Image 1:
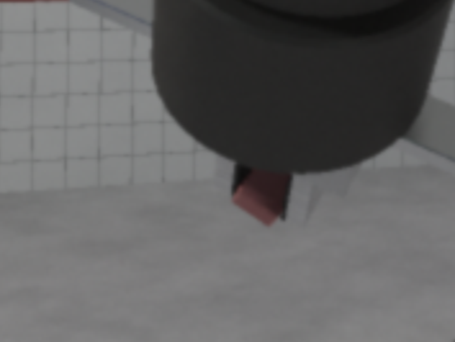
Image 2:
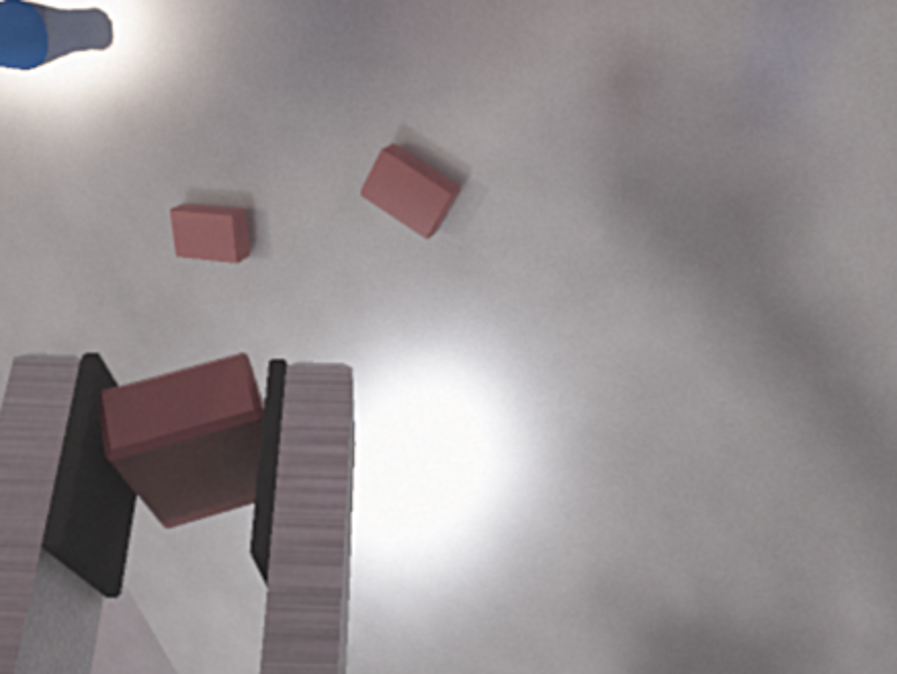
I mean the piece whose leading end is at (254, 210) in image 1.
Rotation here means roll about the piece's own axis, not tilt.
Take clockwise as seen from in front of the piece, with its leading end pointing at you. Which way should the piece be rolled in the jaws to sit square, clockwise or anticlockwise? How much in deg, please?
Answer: 19° anticlockwise
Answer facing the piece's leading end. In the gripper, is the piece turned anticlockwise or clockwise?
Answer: Clockwise
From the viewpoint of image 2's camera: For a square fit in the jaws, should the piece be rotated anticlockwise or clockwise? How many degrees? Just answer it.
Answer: 19° clockwise
